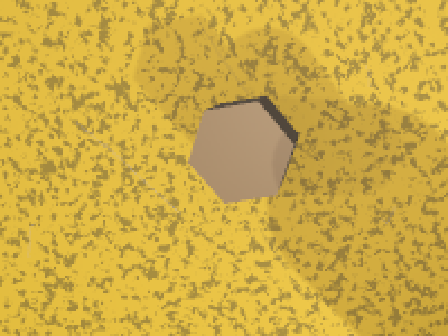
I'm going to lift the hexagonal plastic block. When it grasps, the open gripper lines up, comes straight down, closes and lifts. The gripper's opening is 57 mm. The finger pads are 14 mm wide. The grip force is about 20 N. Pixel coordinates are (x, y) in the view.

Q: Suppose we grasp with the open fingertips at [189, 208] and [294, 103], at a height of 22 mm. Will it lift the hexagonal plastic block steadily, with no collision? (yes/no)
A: yes
